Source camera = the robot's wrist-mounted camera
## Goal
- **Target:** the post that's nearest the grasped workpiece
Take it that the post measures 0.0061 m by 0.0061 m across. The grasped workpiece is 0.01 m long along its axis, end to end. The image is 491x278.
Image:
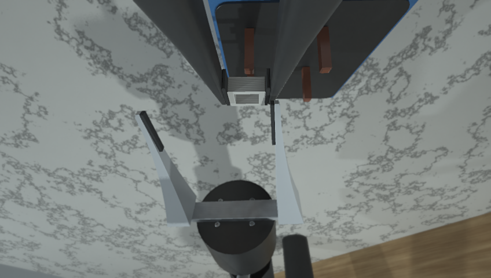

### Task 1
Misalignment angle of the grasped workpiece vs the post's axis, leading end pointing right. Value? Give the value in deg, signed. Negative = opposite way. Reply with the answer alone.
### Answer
0

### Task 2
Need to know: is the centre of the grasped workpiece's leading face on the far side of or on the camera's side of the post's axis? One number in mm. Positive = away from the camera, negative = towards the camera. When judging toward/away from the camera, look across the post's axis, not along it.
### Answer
2

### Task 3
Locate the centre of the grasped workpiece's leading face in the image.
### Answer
[247, 85]

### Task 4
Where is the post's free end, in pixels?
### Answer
[249, 72]

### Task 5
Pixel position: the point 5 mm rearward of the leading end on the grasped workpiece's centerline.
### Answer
[247, 92]

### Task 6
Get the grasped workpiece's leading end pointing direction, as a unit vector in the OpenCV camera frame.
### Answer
[0.01, -0.98, 0.22]

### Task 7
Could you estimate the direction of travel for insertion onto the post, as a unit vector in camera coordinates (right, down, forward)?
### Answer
[0.01, -0.98, 0.22]

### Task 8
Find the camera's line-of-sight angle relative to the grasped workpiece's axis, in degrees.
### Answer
64°

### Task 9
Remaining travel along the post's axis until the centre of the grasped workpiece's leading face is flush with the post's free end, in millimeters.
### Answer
8 mm

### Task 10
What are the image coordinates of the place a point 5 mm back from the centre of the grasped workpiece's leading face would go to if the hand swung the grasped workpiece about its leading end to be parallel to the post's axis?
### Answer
[247, 92]

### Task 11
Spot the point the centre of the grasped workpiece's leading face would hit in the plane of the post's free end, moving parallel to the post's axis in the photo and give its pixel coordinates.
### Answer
[247, 73]
